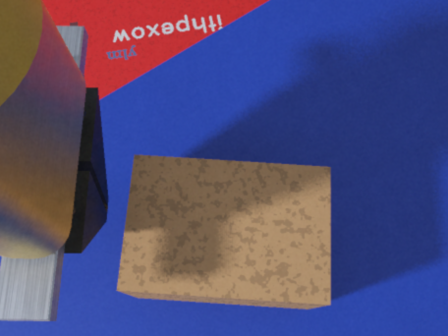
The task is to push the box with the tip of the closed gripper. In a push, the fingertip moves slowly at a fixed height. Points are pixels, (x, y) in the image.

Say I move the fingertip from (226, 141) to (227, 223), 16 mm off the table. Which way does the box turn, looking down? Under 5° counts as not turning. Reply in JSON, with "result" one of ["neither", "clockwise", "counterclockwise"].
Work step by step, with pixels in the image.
In the image, it goes mostly down.
The center of mass is at (226, 237).
The push's line passes through the center of mass.
Pushing down, through the center of mass, slides it with almost no turn.
Answer: {"result": "neither"}
